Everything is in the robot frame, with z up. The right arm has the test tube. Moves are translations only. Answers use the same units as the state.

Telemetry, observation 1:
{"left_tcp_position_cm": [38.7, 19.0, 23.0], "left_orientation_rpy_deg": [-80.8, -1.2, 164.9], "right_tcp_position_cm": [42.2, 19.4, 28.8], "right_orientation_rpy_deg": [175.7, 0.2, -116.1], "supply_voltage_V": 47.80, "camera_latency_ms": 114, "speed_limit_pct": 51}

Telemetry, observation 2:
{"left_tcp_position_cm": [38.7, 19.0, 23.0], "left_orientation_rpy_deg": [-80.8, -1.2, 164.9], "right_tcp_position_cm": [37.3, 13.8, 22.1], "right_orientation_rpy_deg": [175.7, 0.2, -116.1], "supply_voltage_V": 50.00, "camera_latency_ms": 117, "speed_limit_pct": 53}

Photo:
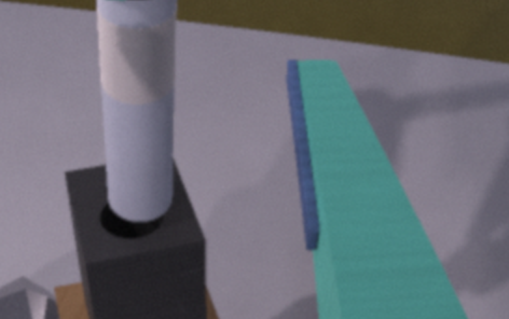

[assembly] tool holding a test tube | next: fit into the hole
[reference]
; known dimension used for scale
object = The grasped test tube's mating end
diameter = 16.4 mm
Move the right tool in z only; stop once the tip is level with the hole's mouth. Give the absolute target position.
[37.3, 13.8, 21.5]
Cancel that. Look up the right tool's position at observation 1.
[42.2, 19.4, 28.8]
